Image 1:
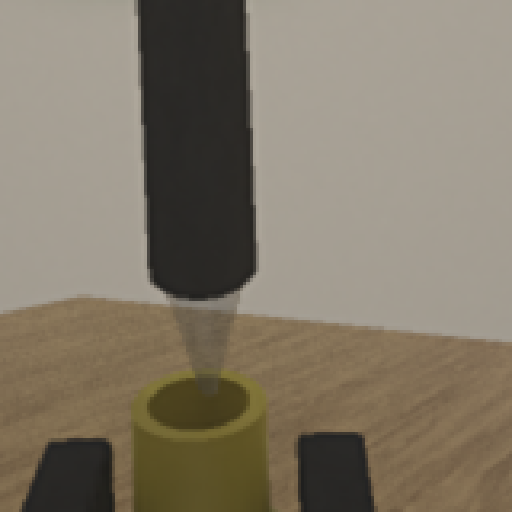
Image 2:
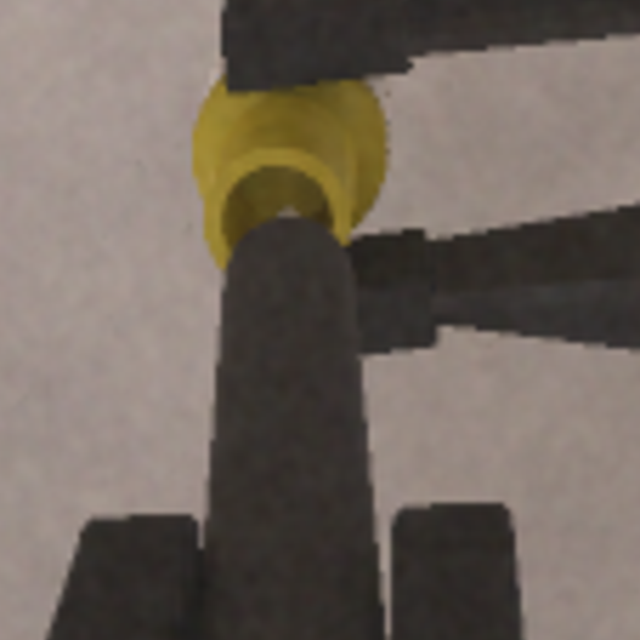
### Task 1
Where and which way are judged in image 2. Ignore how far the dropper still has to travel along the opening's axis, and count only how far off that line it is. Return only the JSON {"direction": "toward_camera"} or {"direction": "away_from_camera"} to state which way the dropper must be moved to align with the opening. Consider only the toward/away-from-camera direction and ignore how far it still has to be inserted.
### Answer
{"direction": "away_from_camera"}
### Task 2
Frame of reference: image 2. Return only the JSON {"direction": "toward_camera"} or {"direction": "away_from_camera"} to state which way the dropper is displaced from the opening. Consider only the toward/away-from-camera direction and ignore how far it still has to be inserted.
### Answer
{"direction": "toward_camera"}
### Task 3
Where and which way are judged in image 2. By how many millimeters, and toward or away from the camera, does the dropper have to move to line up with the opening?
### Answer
1.9 mm away from the camera.
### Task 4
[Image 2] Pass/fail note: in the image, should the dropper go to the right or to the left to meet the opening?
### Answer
To the left
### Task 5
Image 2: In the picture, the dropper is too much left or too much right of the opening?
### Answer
Too much right
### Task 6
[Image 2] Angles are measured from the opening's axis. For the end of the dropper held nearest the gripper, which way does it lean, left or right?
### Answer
right
